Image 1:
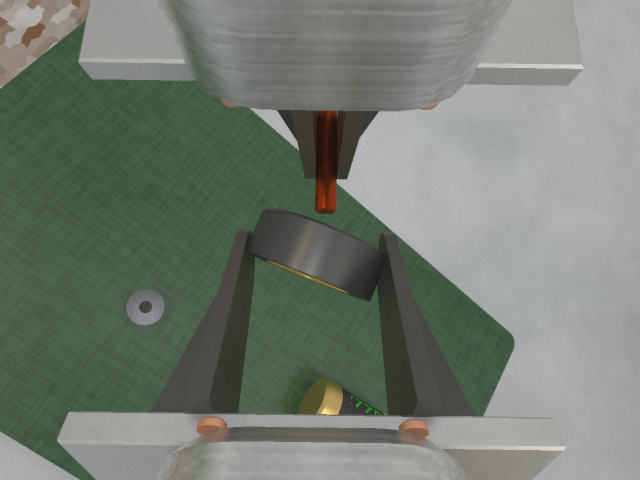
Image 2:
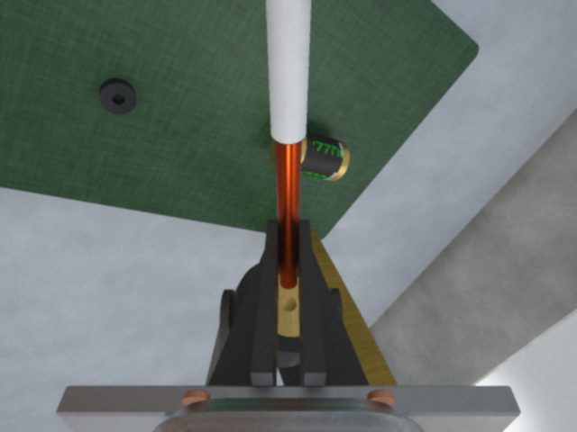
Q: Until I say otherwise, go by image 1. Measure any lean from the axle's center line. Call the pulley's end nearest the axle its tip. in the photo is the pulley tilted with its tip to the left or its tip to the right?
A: right
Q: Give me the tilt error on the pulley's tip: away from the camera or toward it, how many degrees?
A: Toward the camera, 2.5°
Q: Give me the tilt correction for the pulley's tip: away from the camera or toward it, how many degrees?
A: Away from the camera, 2.5°
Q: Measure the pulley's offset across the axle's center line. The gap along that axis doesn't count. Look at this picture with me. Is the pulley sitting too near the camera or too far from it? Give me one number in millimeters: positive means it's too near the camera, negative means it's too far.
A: +3.9 mm
